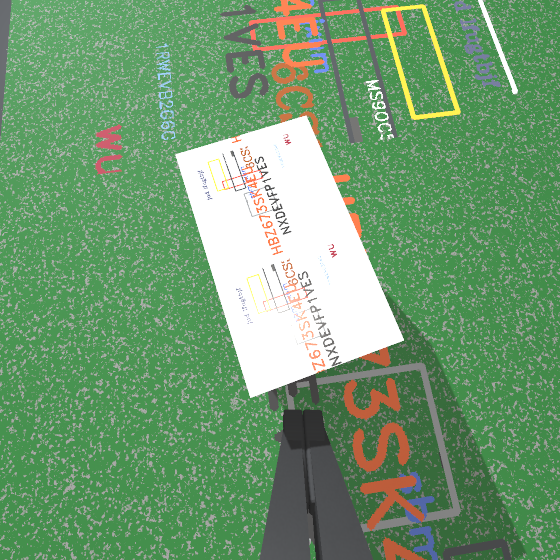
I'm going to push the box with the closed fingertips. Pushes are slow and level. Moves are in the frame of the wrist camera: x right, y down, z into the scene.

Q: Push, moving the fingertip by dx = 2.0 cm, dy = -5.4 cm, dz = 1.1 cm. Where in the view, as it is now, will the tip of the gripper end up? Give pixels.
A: (340, 295)

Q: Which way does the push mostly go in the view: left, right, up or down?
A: up

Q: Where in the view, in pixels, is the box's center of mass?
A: (280, 261)

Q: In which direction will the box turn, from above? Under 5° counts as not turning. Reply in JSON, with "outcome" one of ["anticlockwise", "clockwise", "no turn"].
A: {"outcome": "anticlockwise"}
